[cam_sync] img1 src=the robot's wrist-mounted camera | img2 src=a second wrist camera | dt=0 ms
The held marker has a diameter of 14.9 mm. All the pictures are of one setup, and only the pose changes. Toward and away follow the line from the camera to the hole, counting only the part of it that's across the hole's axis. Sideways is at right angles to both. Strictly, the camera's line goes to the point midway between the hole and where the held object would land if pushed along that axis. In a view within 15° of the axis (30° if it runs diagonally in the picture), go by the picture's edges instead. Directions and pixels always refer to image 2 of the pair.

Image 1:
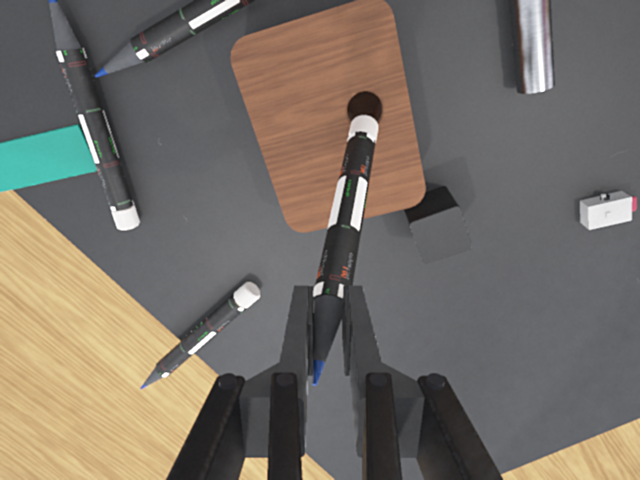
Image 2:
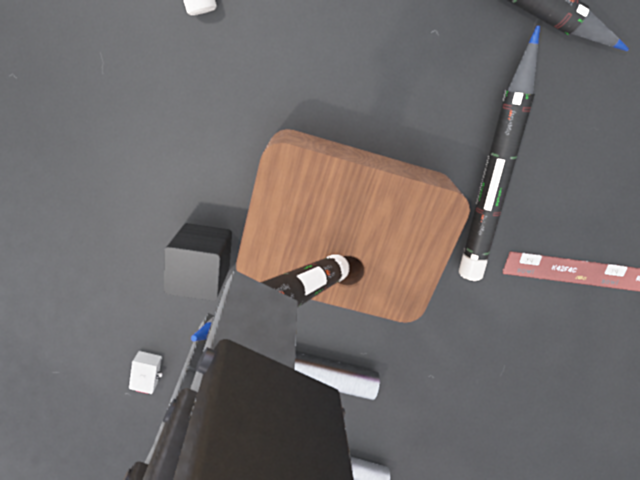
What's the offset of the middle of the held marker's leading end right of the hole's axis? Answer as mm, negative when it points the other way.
-6.5
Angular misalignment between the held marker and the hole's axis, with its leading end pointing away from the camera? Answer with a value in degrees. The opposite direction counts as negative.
22
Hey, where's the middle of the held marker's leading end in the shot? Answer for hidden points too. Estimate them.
(336, 267)
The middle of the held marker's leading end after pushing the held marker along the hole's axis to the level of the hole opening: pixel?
(336, 265)

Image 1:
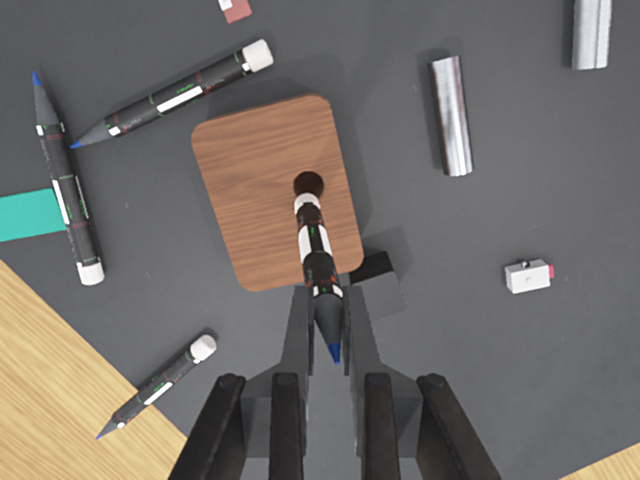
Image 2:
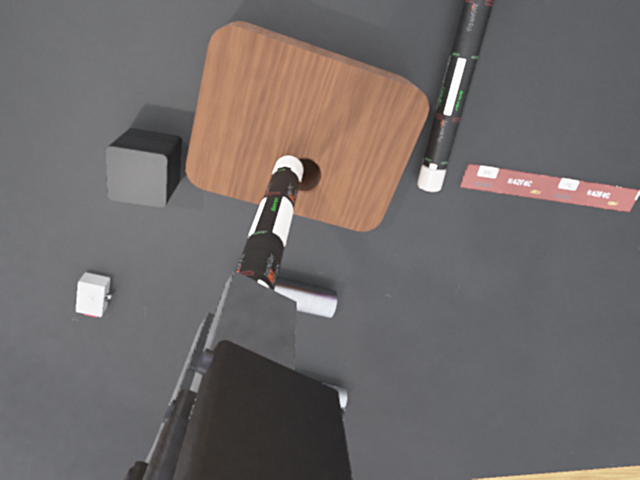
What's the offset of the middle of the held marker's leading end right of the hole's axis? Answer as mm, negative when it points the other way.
-8.1
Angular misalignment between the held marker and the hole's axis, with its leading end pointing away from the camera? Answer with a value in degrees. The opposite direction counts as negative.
-2
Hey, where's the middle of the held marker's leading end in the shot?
(289, 168)
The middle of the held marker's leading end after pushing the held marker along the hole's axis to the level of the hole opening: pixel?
(289, 165)

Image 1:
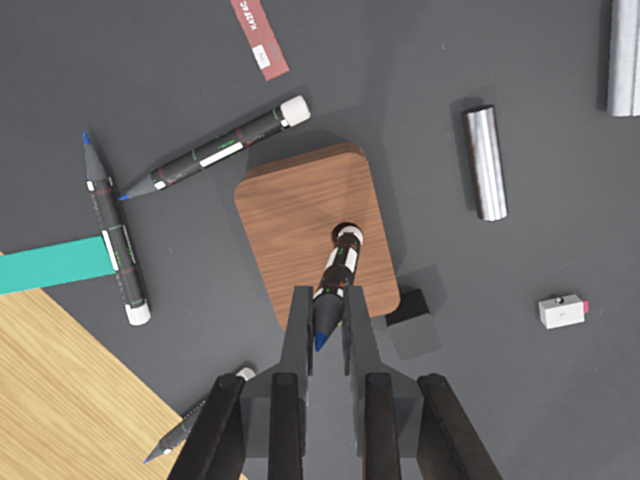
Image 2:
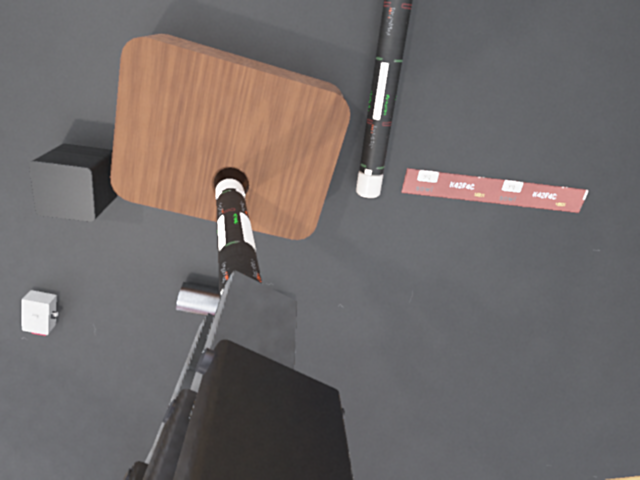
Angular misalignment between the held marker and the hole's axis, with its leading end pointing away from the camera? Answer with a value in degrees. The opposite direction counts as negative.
5
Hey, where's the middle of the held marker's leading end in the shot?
(229, 191)
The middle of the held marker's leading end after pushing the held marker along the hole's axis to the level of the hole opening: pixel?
(230, 189)

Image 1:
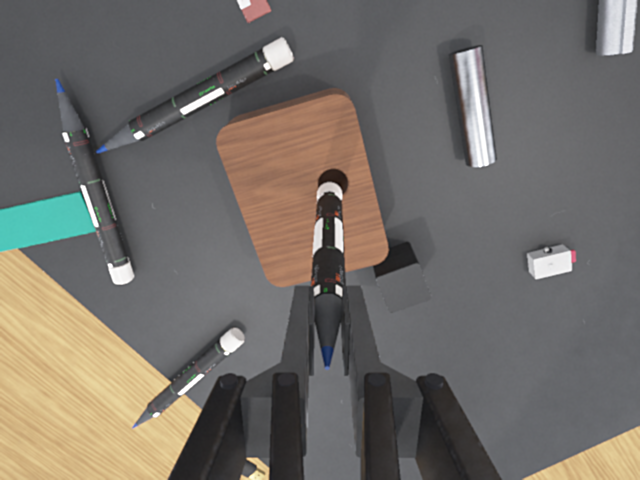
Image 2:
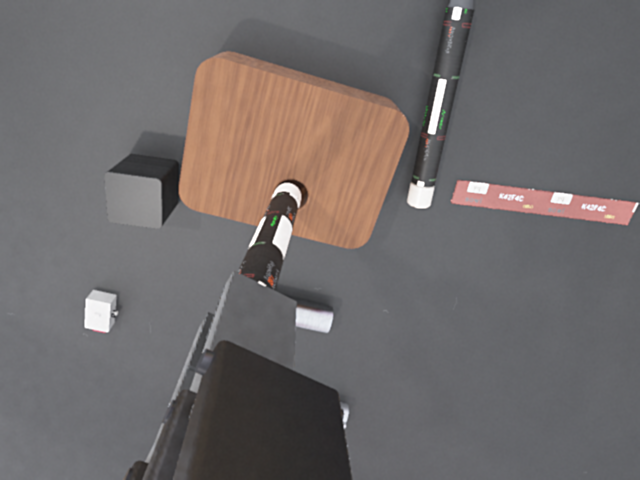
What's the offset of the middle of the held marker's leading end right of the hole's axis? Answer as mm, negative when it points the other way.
-2.0
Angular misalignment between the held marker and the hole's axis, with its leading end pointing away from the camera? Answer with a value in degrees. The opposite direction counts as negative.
3
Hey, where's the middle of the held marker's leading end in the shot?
(287, 195)
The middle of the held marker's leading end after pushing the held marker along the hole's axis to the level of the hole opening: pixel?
(288, 189)
